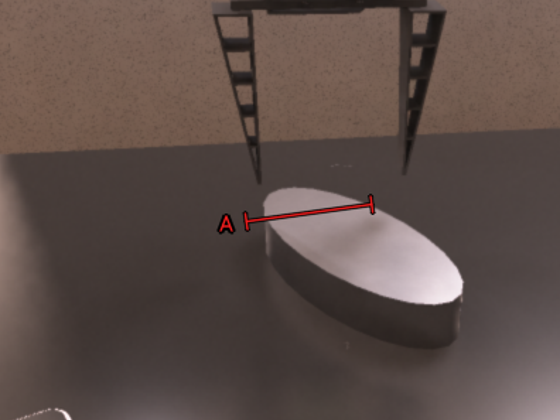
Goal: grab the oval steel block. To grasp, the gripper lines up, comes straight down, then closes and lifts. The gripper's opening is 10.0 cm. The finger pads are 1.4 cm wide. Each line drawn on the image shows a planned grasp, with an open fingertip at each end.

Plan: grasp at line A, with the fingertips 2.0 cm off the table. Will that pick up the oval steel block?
No.
